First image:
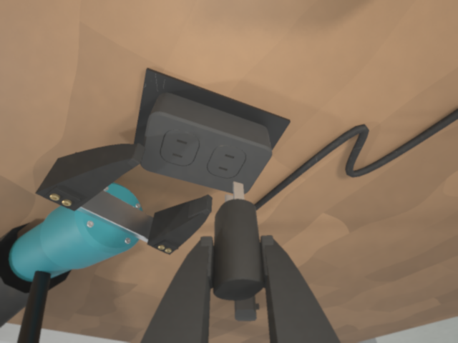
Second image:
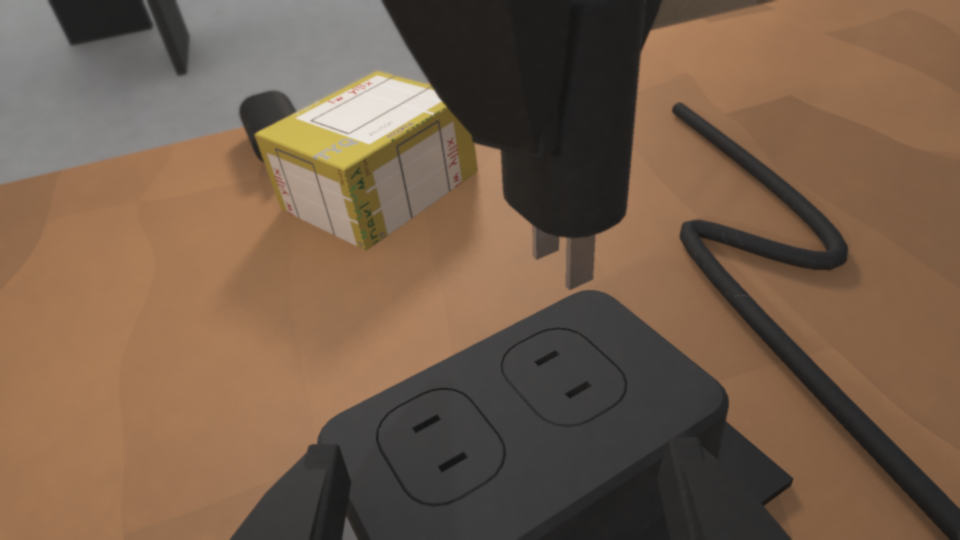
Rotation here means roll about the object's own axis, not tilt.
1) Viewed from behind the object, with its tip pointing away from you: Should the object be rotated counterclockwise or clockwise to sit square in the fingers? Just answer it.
Counterclockwise

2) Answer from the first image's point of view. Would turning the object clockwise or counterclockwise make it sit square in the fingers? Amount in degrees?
Counterclockwise, 24°

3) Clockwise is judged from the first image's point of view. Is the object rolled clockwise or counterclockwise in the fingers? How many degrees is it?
Clockwise, 24°

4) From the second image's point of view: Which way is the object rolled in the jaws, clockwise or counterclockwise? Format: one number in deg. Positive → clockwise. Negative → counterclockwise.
24
